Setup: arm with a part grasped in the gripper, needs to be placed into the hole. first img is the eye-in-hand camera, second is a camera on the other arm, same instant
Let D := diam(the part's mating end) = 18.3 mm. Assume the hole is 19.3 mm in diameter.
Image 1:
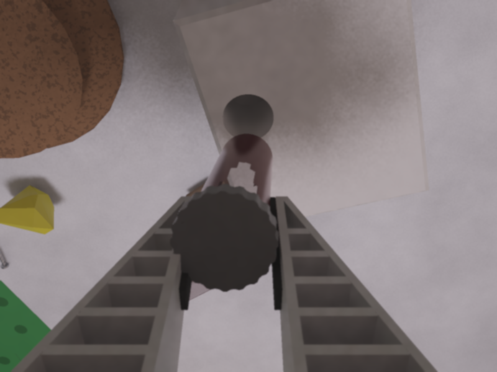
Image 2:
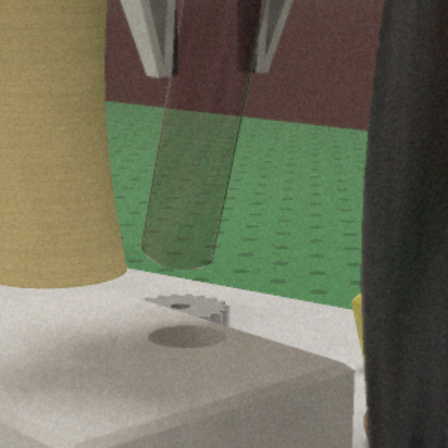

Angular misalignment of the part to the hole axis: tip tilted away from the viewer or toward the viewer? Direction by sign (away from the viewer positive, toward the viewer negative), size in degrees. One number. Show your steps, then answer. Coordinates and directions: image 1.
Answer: If it were straight, the part would be seen about 30° from end-on
It's seen about 14° from end-on
Its back end leans 30 - 14 = 16° toward the viewer, so its tip points away from the viewer
Answer: +16
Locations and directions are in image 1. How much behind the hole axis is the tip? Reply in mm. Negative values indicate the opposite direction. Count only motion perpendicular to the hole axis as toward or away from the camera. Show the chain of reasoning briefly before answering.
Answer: Image 1: tip at (246, 158), hole at (248, 118)
Image 2: tip at (176, 254), hole at (186, 336)
Let g be the gap along the axis, d the offset away from image 1's camera, and s the offset to the right in image 1
s ≈ -0.4 mm
In image 1 it looks 14.2 mm out along the axis: 0.43 g + 0.9 d = 14.2
In image 2 it looks 20.4 mm out along the axis: 0.96 g + 0.26 d - 0.12 s = 20.4
Solving: g = 19.4 mm, d = 6.5 mm
Answer: +6.5
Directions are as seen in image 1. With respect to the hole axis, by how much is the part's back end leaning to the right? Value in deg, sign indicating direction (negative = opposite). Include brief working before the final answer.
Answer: Tip at (246, 158)
50 mm back along its center line: (234, 204)
If it were straight, that would be at (246, 250)
The difference has a component of 11.8 px to the left
At about 3.79 px/mm, that's 11.8 / 3.79 = 3.1 mm
Its back end leans asin(3.1 / 50) = 4° that way, so its tip points to the right
Answer: -4
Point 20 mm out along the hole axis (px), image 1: (248, 143)
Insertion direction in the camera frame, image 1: [0.00, -0.54, 0.84]
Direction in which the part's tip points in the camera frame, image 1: [0.06, -0.29, 0.96]
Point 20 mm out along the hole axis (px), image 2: (186, 257)
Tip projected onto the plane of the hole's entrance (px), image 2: (177, 329)
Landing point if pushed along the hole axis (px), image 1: (247, 133)
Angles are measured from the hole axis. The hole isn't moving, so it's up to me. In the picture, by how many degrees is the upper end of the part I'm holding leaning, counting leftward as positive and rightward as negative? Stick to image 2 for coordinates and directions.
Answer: -10°
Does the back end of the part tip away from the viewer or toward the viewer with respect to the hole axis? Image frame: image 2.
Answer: Toward
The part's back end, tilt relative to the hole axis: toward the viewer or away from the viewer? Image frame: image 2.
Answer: Toward
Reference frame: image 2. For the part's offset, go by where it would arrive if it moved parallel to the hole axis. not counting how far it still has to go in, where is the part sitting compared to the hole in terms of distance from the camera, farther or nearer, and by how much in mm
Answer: farther, 6.0 mm
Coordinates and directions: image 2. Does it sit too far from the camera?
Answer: Yes.
